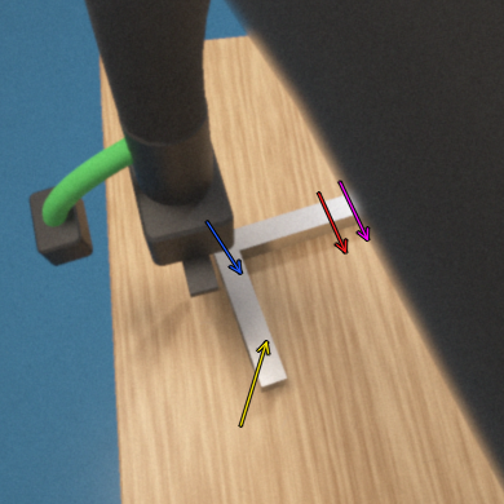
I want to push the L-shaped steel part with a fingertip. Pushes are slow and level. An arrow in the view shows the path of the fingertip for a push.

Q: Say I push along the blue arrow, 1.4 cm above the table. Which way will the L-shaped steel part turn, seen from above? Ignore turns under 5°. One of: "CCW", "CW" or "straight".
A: CCW

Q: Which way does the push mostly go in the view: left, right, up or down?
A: down

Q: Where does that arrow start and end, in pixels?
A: From [207, 222] to [240, 272]
